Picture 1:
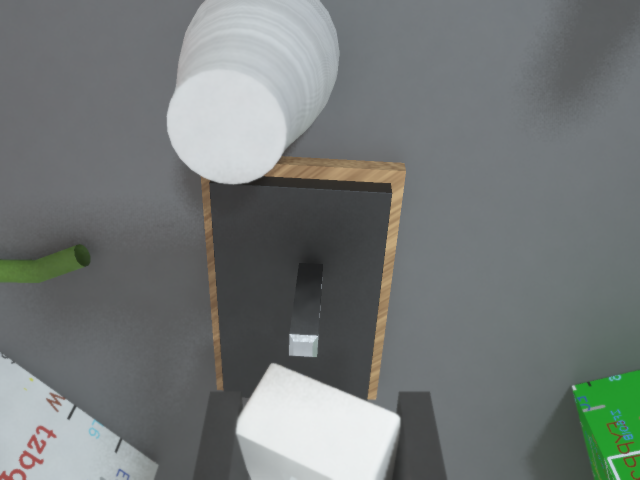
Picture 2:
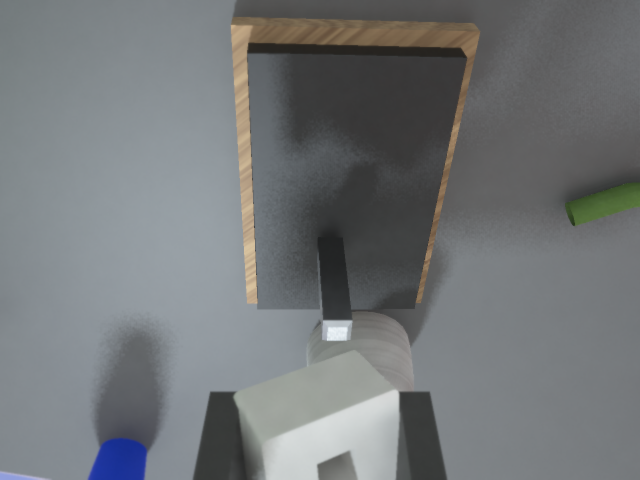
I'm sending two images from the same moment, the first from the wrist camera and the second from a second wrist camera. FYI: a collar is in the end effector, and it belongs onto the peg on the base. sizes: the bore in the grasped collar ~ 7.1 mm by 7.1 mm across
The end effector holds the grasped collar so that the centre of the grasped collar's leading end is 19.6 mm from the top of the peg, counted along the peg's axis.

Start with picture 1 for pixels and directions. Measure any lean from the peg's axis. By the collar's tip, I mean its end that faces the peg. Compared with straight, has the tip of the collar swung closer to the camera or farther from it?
closer
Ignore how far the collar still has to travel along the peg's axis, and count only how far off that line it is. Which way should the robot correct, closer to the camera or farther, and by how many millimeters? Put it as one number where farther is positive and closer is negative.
+1.9 mm
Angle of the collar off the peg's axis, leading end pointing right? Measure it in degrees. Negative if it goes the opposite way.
23
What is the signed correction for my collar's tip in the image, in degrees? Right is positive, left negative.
-23°
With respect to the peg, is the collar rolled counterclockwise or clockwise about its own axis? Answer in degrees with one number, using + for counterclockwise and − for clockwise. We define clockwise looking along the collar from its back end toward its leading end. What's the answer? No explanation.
2
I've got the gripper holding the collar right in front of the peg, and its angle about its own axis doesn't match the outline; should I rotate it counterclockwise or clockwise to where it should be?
Rotate it 2° clockwise.
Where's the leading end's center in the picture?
(336, 417)
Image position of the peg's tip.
(303, 349)
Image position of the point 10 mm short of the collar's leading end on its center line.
(311, 468)
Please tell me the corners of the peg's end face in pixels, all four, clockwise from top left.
(293, 341), (312, 342), (312, 356), (293, 355)
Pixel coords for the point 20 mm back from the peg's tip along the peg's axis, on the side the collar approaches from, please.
(295, 424)
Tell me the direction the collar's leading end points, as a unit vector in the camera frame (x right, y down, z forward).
[0.44, -0.69, 0.58]
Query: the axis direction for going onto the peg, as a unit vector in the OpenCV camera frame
[0.04, -0.52, 0.85]
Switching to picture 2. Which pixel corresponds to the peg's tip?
(337, 334)
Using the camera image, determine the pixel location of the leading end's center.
(303, 423)
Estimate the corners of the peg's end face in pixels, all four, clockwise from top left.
(328, 327), (347, 327), (346, 340), (327, 340)
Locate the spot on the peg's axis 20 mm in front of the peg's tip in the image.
(344, 418)
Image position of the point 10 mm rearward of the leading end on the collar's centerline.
(328, 458)
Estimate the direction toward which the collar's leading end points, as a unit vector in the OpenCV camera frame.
[-0.44, -0.32, 0.84]
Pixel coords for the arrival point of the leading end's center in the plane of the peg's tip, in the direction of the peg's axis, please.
(301, 340)
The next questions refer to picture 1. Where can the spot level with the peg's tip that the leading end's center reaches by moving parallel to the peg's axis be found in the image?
(338, 344)
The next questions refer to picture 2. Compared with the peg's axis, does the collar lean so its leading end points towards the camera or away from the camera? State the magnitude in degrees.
17° away
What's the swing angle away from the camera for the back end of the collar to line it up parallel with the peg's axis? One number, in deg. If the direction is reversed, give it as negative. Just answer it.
17
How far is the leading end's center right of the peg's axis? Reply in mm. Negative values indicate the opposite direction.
-7.5
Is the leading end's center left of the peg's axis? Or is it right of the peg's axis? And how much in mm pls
7.5 mm left
